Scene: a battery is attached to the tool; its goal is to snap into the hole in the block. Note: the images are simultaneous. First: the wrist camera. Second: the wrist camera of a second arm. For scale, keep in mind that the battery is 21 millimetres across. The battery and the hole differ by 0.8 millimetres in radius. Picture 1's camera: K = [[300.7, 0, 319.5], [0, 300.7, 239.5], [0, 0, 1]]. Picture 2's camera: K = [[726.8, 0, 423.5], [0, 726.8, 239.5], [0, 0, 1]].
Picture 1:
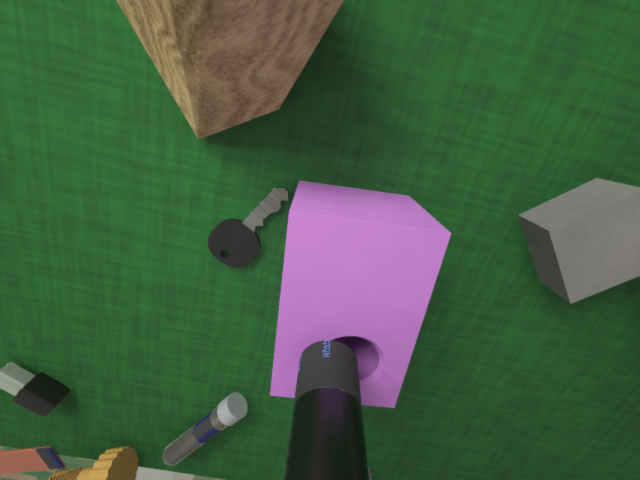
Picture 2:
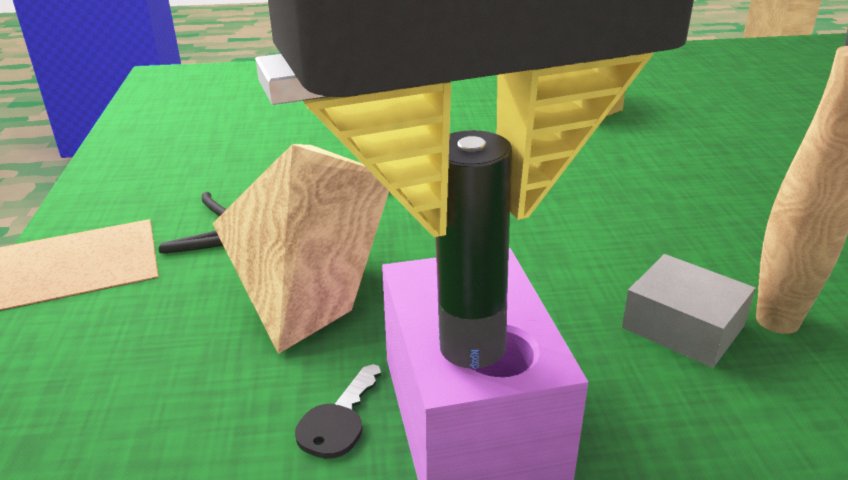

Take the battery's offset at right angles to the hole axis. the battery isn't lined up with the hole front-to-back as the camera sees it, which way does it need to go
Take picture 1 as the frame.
back, away from the camera
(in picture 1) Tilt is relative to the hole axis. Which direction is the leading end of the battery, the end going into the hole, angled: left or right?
right
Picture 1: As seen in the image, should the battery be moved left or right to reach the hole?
Right
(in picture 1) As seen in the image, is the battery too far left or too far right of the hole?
Too far left
